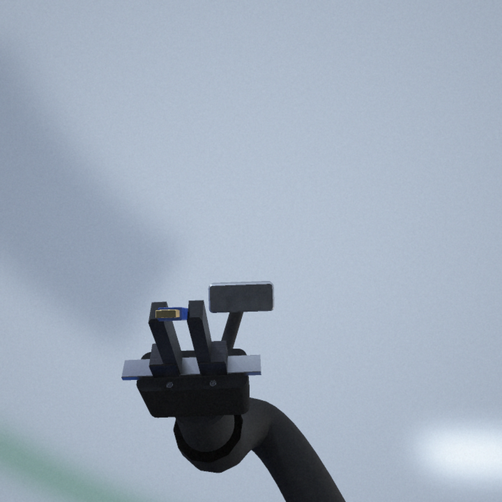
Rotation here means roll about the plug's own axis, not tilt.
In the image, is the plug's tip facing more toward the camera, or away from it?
toward
